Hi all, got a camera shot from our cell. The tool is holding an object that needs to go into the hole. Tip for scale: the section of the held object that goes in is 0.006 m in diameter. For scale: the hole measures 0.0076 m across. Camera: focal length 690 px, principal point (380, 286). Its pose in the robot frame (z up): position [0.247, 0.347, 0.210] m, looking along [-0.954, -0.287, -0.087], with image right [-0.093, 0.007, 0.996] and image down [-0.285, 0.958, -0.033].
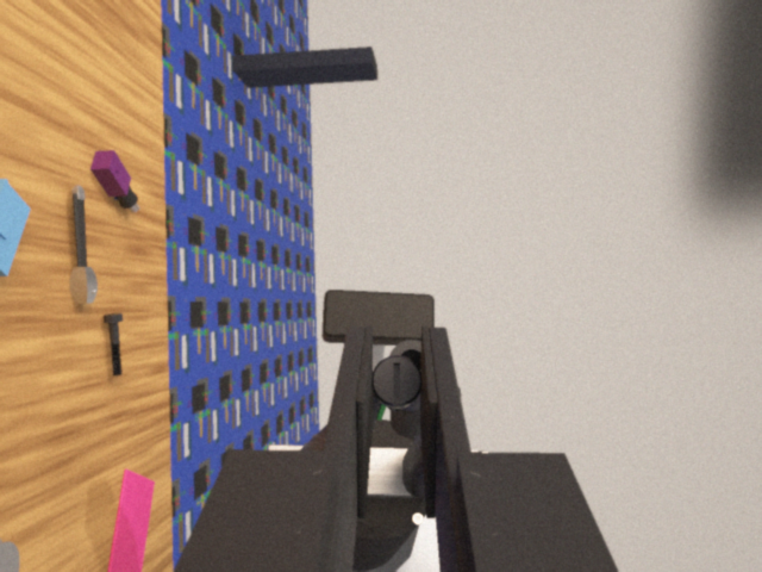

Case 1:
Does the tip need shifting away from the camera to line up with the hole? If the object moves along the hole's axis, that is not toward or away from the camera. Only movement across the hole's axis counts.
Yes
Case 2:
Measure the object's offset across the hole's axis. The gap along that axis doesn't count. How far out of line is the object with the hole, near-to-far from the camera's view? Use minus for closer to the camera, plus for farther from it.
-15 mm
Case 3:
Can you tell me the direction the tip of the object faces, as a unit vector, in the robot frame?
[-1.00, -0.01, -0.08]
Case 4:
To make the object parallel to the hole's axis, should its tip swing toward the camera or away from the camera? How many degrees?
13.3° toward
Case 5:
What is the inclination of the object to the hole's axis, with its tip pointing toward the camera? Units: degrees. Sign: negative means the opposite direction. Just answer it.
-13.3
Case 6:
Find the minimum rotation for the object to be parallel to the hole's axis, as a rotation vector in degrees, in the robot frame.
[1, 0, -13]
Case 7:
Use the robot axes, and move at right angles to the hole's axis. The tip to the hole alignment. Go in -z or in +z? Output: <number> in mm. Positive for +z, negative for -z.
5
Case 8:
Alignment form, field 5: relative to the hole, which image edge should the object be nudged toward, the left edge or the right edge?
Right edge
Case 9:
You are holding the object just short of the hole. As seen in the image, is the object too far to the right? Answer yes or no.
No
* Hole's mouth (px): (411, 360)
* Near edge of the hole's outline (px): (411, 373)
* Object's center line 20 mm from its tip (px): (396, 391)
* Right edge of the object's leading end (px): (406, 401)
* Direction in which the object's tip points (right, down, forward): [0.01, 0.28, 0.96]
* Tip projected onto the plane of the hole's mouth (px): (395, 408)
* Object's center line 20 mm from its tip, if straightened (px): (395, 373)
